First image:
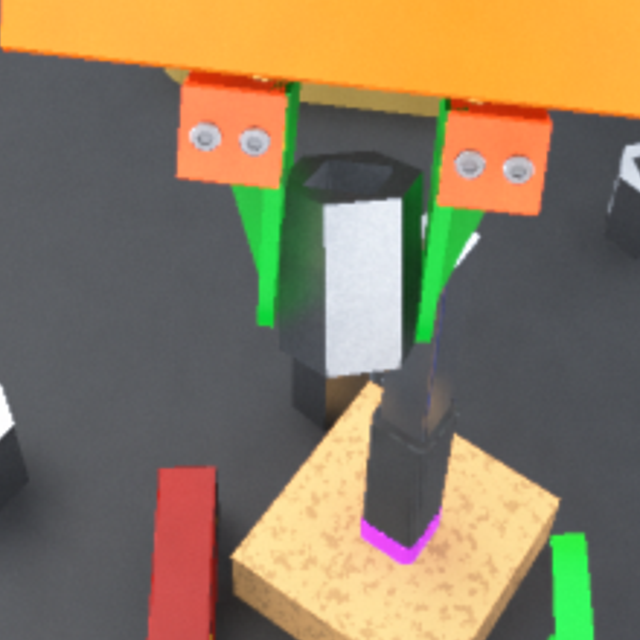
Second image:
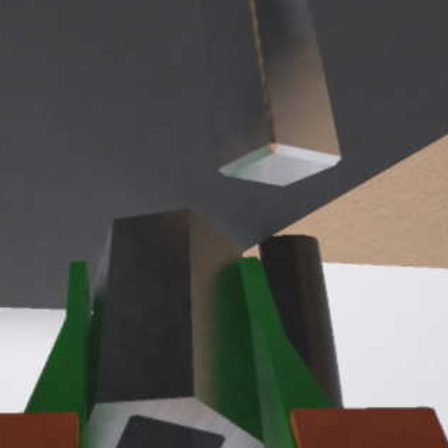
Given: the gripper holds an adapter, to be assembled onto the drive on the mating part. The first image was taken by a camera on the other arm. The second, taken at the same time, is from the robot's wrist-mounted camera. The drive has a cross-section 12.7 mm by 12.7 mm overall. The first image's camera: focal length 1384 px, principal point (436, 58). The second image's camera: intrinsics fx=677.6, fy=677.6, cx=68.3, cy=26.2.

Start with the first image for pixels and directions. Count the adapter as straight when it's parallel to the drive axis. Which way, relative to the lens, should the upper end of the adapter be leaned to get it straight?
Toward the lens

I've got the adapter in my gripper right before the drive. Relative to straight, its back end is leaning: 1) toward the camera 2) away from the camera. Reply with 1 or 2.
2

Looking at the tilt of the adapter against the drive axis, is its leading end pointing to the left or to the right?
Right

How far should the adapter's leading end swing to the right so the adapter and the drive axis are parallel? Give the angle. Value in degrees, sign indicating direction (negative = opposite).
-5

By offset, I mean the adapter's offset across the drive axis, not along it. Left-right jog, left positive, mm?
-14.6 mm

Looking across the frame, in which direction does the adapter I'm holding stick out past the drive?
To the left.

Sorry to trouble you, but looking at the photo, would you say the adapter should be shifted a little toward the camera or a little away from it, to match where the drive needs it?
away

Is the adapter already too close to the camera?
Yes

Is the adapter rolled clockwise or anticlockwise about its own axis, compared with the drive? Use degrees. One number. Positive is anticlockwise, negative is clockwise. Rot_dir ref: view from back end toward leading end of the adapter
16

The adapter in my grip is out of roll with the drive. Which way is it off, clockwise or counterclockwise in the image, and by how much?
Counterclockwise, by 16°.

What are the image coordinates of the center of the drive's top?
(438, 237)

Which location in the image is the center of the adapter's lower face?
(351, 342)

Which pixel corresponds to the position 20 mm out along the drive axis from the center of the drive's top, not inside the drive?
(446, 175)

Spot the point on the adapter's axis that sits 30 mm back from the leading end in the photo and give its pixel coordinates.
(350, 191)

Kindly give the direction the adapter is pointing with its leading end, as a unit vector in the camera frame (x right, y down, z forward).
[-0.01, 0.95, 0.30]

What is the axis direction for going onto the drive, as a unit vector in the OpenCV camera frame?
[-0.08, 0.69, 0.72]

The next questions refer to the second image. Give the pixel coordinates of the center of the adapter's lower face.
(167, 258)

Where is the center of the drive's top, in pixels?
(279, 170)

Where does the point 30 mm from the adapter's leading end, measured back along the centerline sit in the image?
(166, 428)

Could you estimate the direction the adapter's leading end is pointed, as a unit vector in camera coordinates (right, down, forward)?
[0.13, -0.51, 0.85]

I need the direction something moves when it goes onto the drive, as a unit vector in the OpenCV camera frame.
[0.01, -0.86, 0.51]

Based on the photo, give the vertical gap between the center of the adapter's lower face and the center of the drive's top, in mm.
5.8 mm

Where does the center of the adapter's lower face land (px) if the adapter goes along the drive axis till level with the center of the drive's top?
(165, 225)

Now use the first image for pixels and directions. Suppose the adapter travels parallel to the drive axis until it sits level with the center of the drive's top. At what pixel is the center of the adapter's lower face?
(350, 359)

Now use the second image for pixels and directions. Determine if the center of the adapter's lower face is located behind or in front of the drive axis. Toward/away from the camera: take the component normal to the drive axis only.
Behind

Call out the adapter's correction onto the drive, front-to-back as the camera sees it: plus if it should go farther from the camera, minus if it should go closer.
-27.5 mm

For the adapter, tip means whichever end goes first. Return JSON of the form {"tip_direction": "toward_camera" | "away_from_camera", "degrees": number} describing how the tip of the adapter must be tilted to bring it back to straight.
{"tip_direction": "toward_camera", "degrees": 29}

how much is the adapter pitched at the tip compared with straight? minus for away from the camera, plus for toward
-29°
